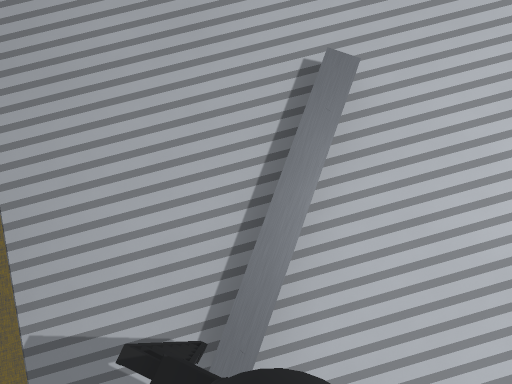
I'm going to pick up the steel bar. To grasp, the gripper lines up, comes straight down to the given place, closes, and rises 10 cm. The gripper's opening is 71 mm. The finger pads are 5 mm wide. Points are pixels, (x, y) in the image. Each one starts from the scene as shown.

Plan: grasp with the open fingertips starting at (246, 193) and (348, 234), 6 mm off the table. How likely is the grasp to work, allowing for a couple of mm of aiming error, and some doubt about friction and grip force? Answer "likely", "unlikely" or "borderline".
likely

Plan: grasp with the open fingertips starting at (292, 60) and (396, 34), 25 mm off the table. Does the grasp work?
No.

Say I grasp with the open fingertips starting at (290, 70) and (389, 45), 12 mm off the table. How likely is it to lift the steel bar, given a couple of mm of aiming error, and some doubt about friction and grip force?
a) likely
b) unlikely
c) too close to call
b

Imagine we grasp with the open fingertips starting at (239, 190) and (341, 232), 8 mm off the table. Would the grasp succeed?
Yes.

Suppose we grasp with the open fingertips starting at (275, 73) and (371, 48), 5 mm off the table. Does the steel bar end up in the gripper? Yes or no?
No

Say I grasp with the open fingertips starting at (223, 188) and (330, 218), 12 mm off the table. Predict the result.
It's held firmly, and lifts cleanly.

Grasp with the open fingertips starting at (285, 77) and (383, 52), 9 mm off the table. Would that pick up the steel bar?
No

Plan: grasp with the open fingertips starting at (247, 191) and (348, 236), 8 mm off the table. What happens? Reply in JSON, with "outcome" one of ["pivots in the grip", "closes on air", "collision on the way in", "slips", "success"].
{"outcome": "success"}

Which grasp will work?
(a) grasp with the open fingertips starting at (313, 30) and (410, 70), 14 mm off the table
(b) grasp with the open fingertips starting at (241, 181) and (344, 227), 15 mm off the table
(b)

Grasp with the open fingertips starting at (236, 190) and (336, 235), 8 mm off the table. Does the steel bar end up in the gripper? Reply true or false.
true
